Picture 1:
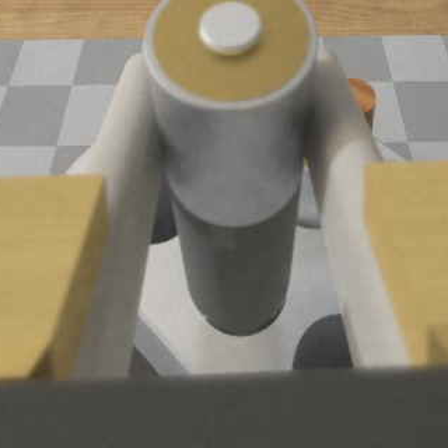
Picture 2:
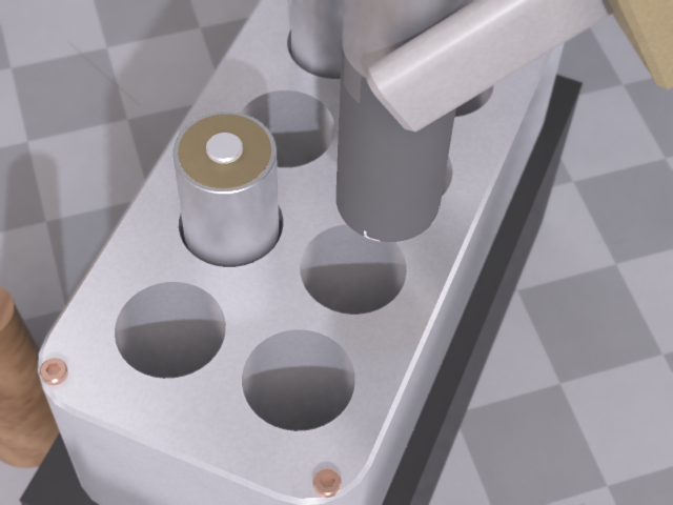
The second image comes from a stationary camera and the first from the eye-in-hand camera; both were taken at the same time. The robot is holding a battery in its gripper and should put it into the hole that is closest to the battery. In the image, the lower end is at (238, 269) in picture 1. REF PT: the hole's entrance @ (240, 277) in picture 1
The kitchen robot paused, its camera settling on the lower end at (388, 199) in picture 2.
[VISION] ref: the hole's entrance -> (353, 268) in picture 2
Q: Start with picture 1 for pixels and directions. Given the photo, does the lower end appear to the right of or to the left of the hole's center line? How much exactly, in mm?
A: 0.4 mm left
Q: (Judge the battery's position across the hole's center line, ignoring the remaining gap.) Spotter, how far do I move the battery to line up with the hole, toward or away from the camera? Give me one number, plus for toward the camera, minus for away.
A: -5.5 mm
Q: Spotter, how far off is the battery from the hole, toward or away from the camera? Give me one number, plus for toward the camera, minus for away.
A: +5.5 mm
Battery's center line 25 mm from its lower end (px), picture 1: (236, 205)
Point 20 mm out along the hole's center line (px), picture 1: (239, 237)
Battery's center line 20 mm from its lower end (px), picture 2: (395, 127)
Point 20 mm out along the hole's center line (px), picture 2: (357, 206)
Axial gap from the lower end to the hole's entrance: 20.3 mm
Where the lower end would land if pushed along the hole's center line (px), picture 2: (381, 262)
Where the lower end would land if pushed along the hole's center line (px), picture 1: (239, 309)
